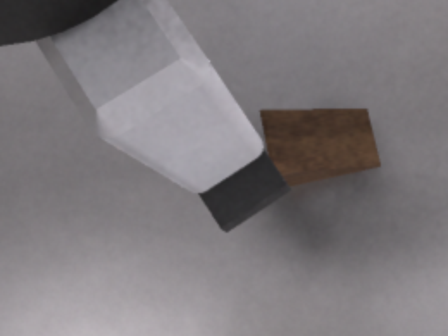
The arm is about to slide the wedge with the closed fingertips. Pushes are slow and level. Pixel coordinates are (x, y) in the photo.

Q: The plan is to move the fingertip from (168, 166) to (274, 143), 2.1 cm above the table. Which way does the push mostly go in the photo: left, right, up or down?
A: right

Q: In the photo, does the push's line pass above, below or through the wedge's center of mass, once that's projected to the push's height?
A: Through it

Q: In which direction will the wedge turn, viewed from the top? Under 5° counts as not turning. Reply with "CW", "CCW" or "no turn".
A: no turn
